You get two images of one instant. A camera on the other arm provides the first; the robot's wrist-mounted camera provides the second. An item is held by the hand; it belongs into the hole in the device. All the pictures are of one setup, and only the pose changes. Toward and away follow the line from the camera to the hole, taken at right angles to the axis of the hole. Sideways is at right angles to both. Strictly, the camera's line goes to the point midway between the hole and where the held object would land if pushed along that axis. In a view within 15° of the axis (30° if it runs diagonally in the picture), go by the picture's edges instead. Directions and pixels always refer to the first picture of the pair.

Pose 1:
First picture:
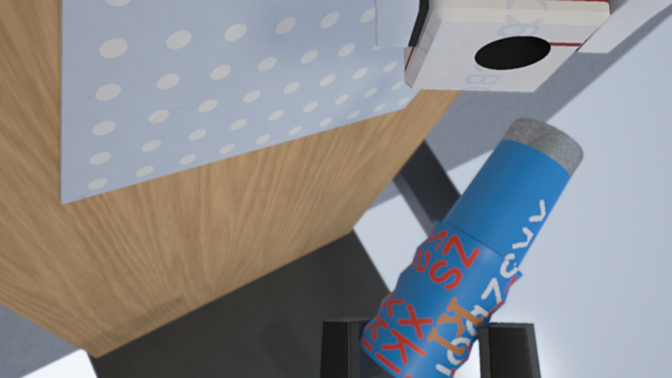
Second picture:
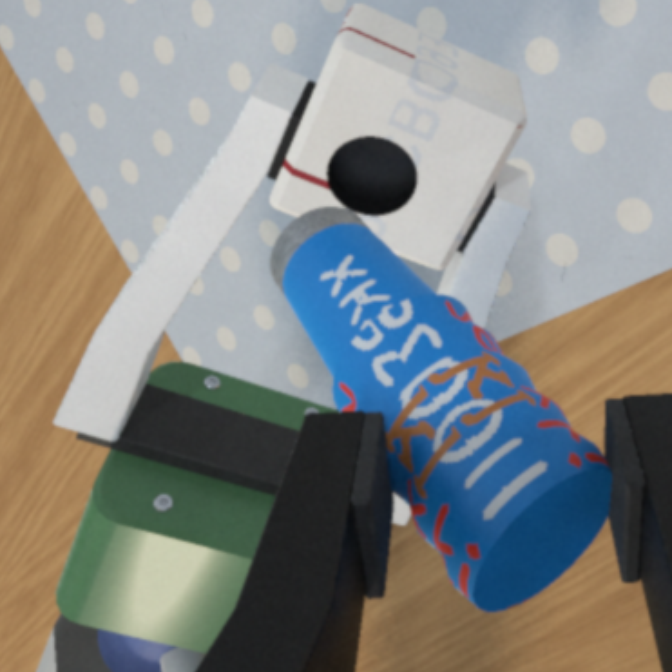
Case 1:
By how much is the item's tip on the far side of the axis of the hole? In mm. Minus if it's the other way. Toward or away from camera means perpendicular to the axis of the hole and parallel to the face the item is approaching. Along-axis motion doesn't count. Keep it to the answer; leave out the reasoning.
-2.0

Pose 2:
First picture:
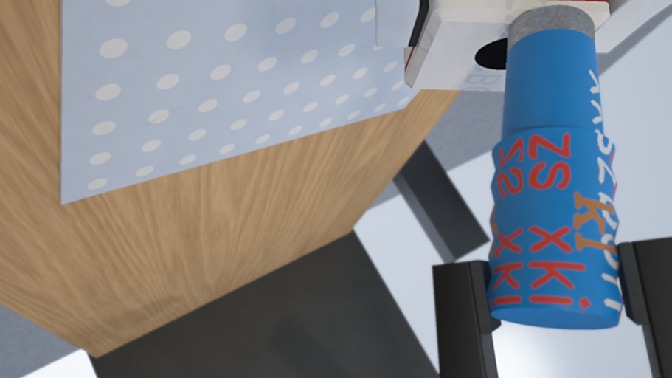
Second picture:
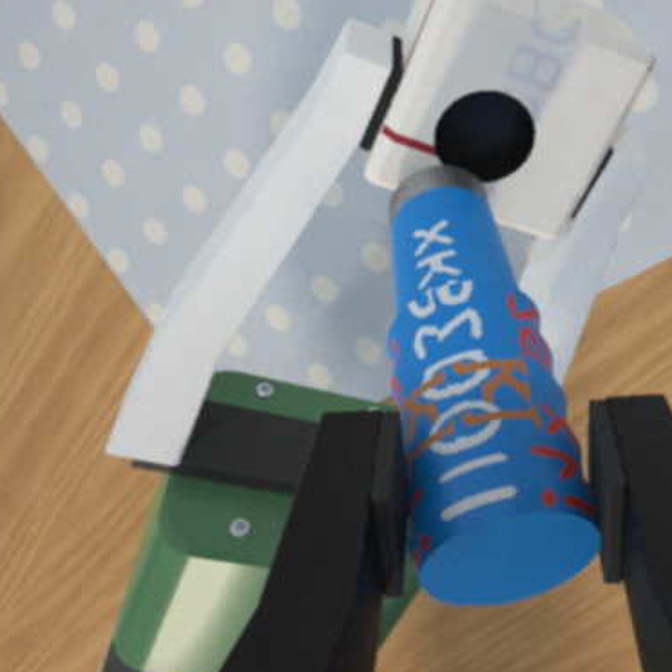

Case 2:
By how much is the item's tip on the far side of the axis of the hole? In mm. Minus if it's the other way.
-12.9

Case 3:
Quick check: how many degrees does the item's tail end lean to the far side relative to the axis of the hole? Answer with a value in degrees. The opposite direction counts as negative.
-10

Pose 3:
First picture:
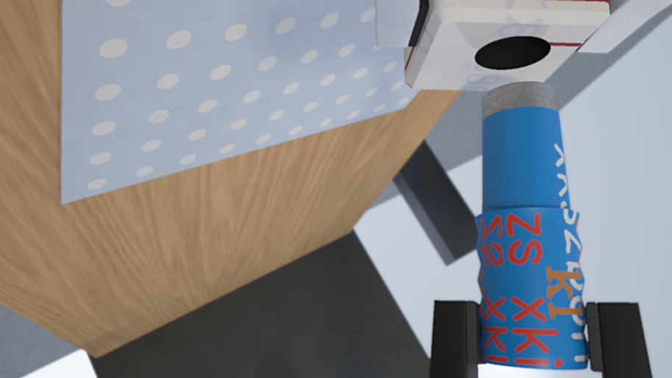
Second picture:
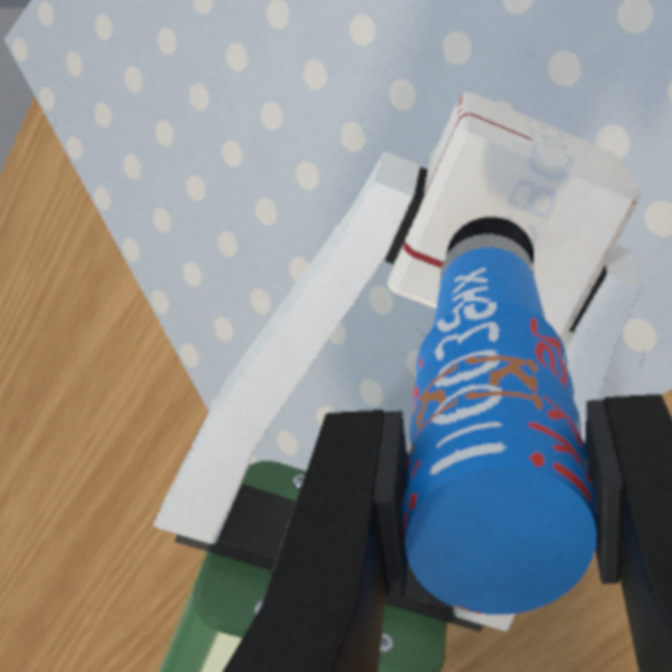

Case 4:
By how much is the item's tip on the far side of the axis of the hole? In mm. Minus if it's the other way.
1.6

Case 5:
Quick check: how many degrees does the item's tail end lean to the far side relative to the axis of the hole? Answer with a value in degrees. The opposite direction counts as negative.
0

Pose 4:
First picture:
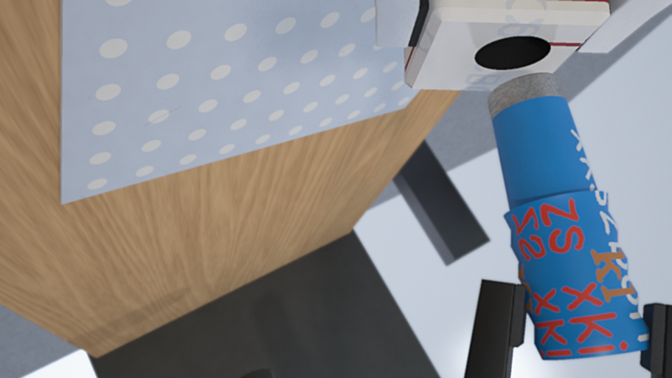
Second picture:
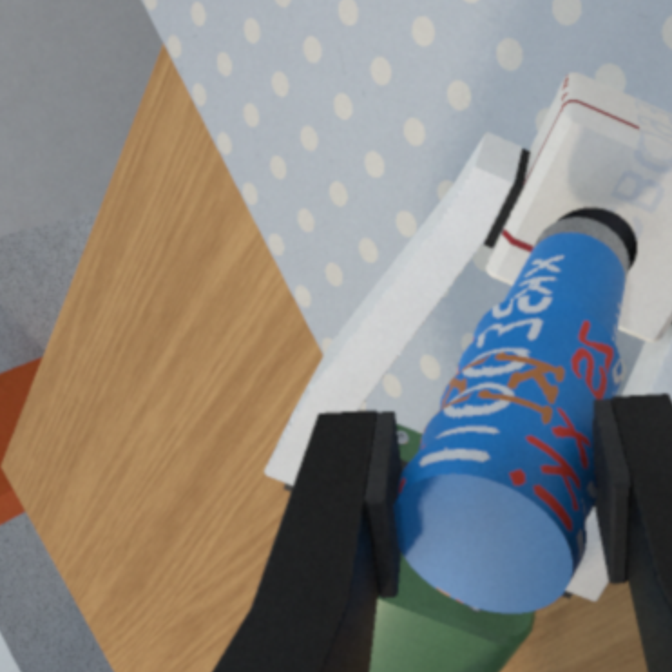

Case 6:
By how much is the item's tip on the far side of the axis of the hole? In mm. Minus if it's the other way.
3.1

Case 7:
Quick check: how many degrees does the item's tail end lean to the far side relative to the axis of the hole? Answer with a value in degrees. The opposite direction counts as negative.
-1

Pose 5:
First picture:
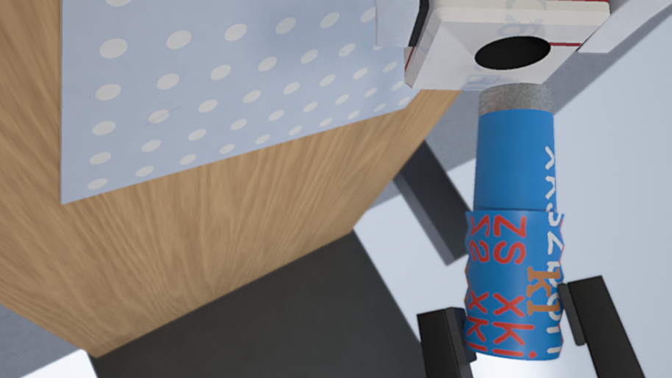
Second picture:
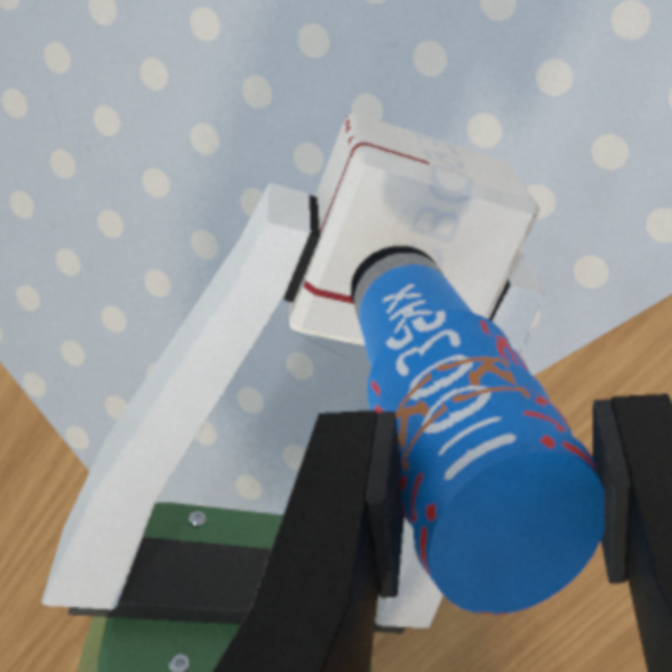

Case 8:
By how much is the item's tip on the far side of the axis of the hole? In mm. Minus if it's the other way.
3.6

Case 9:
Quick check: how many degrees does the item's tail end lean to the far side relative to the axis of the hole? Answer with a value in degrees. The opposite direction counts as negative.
7
